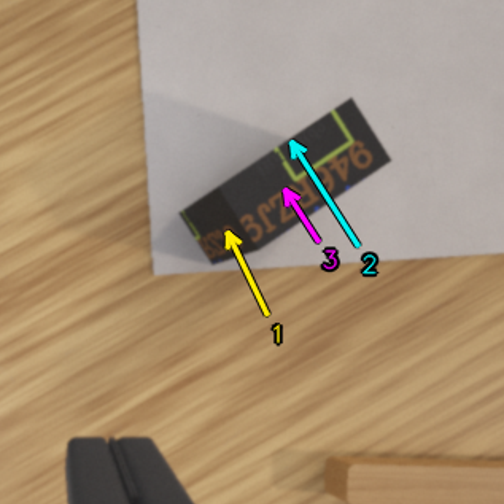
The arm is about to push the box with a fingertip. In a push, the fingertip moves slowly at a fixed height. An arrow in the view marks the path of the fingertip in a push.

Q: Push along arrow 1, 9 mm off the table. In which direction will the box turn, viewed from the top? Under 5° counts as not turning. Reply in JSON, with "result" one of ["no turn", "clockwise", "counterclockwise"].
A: {"result": "clockwise"}
